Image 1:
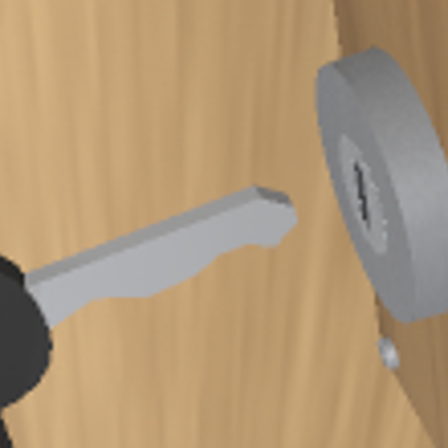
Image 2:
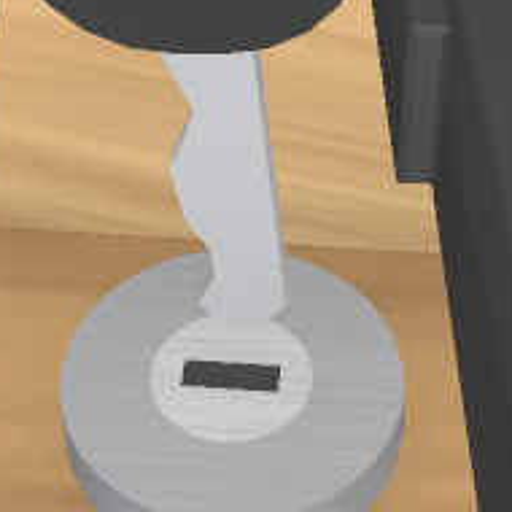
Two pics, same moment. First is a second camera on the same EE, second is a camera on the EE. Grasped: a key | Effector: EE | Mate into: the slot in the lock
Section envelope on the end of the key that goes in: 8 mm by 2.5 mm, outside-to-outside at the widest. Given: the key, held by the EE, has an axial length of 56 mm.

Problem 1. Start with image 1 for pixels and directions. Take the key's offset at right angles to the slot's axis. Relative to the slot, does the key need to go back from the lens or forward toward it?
Back from the lens, 1 mm.

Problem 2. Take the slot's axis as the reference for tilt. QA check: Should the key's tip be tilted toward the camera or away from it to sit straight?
The tip should be tilted 2.7° away from the camera.

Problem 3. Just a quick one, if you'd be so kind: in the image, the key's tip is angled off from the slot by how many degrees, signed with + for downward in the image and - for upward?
-3.0°

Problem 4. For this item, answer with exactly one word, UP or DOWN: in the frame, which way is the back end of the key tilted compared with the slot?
DOWN

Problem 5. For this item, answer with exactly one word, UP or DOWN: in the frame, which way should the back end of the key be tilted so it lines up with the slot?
UP

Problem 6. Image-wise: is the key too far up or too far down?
Too far up

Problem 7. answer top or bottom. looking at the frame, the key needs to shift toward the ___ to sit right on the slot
bottom

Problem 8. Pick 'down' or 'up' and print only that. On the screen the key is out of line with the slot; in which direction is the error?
up
